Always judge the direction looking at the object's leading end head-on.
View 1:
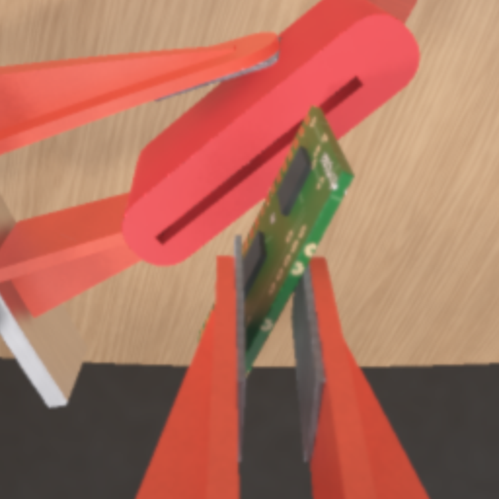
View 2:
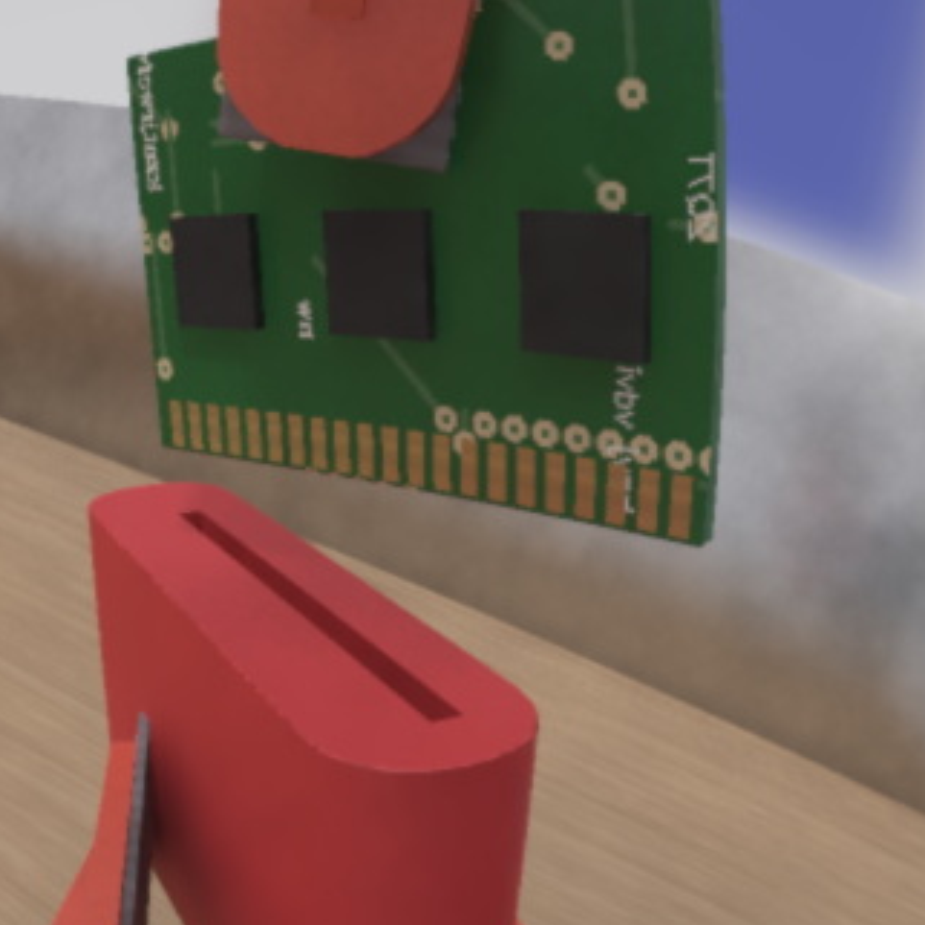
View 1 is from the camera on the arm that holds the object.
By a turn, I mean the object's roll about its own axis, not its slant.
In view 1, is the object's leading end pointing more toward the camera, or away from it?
away
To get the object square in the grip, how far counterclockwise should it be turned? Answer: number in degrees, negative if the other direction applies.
-23
